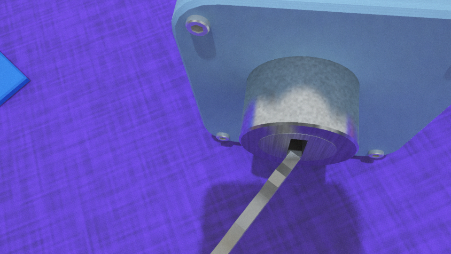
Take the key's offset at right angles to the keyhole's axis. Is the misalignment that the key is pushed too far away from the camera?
Yes

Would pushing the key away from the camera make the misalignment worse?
Yes

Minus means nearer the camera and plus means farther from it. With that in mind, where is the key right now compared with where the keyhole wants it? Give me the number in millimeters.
+2.6 mm

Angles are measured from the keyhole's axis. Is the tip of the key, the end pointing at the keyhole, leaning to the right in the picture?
Yes

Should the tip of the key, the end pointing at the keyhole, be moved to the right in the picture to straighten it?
No
